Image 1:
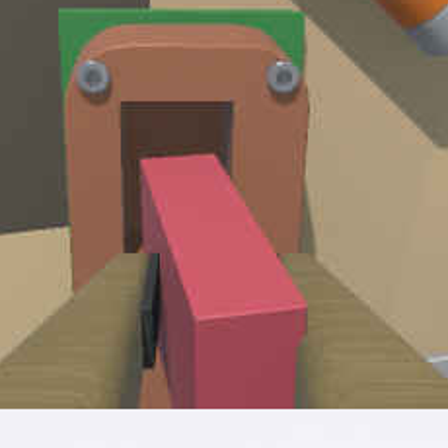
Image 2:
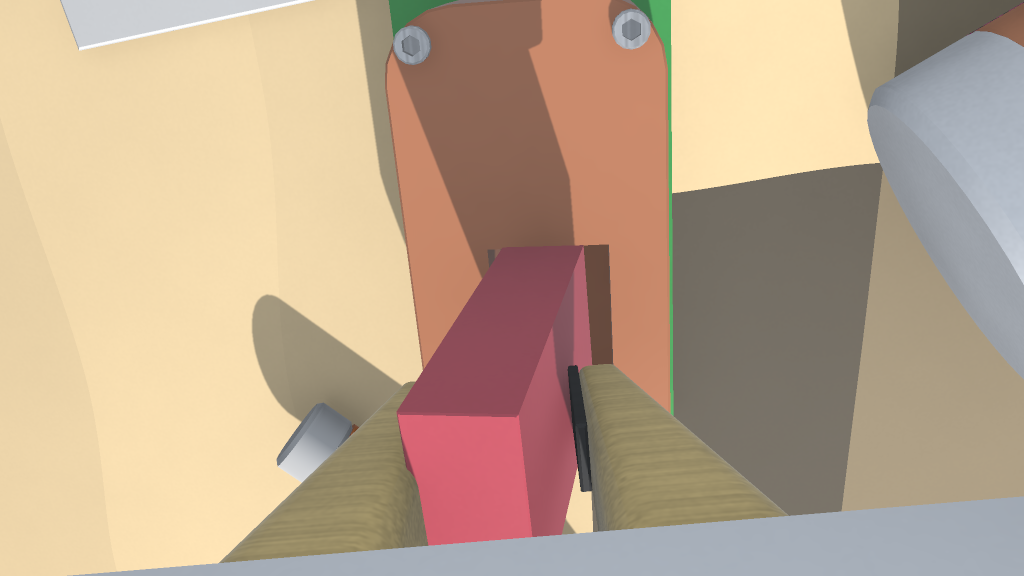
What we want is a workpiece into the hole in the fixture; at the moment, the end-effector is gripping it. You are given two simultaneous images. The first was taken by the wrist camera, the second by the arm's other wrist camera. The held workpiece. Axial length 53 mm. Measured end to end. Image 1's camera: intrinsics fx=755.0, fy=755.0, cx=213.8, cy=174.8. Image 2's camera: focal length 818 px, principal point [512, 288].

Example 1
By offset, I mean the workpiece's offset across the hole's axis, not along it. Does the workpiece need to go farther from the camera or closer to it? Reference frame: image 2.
Farther from the camera, by 5.3 mm.

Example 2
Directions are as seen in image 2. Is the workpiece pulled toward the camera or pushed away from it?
pulled

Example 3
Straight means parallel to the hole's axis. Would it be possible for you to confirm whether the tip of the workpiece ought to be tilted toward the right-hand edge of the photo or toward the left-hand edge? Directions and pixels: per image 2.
It ought to be tilted toward the left-hand edge.

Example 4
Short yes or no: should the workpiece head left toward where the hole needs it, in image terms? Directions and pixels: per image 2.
No
